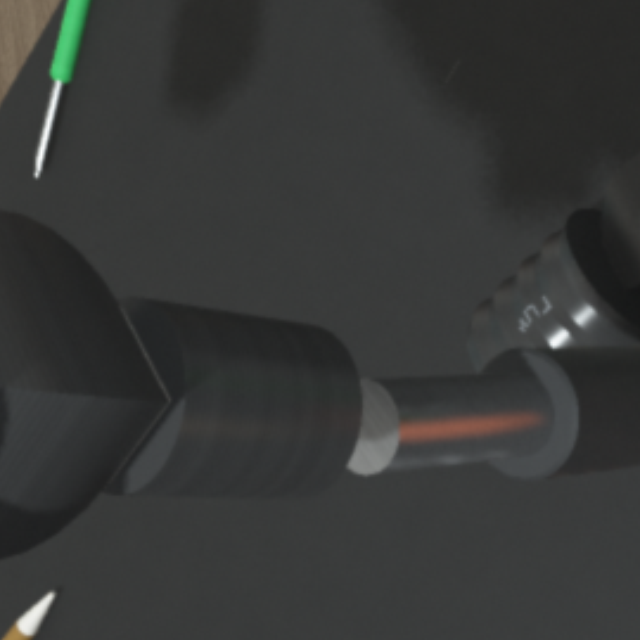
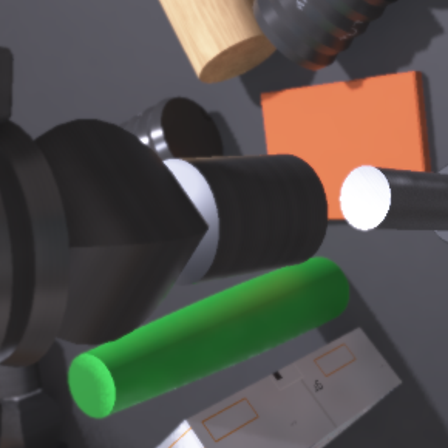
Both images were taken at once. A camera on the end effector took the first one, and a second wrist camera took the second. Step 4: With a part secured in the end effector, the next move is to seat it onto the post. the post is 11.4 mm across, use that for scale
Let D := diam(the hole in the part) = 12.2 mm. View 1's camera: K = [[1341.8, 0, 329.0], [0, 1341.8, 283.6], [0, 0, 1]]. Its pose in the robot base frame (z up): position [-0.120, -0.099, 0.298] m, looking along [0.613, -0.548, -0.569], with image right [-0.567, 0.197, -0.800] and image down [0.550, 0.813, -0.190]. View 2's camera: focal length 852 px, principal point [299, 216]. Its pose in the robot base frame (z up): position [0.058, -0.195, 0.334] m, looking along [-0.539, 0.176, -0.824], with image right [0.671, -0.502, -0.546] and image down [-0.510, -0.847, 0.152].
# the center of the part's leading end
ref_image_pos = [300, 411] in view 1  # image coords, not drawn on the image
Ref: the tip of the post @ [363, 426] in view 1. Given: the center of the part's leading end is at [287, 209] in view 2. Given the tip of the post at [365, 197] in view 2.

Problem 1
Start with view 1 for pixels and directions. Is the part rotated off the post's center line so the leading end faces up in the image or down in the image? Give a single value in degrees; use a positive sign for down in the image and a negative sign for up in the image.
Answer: 6
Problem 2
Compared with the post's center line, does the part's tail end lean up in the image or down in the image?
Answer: up
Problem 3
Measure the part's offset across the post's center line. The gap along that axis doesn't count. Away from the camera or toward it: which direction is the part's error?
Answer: Toward the camera.
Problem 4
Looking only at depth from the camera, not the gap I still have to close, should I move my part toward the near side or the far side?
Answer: Toward the far side.
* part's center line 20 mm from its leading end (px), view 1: [154, 398]
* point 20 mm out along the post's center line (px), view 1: [238, 436]
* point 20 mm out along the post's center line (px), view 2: [287, 192]
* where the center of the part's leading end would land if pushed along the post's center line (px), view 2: [344, 212]
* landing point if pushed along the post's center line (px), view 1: [392, 405]
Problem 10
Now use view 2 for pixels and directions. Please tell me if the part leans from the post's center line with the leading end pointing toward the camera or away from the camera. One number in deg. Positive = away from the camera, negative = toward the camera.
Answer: 0
